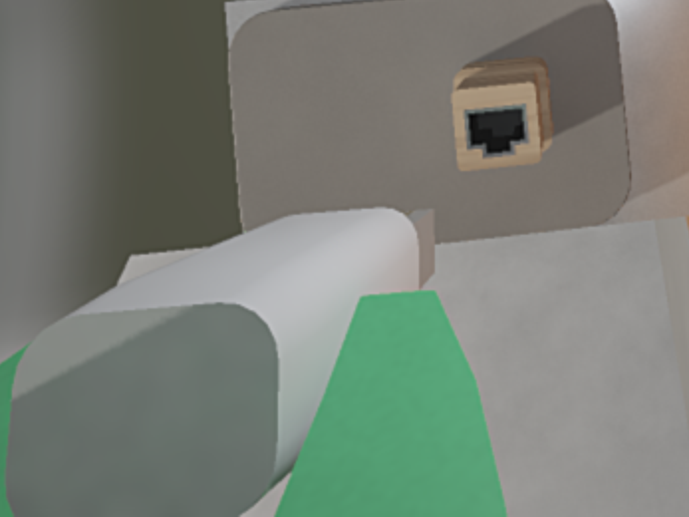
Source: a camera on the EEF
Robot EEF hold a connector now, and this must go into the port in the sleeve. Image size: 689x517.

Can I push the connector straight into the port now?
No. Tilt the connector's rear end 11 degrees down in the image, pivoting on its leading end. Shift the connector 4.5 mm right and 7.7 mm down in the image. Then push it straight in.
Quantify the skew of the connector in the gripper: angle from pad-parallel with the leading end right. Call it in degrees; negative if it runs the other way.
1
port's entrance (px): (496, 126)
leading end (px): (382, 244)
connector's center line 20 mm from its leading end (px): (320, 289)
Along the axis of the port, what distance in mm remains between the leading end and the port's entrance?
Unclear from nearly end-on: about 76 to 95 mm. A side view would settle it.
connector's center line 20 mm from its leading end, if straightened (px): (324, 337)
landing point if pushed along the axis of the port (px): (476, 92)
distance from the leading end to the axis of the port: 8.9 mm
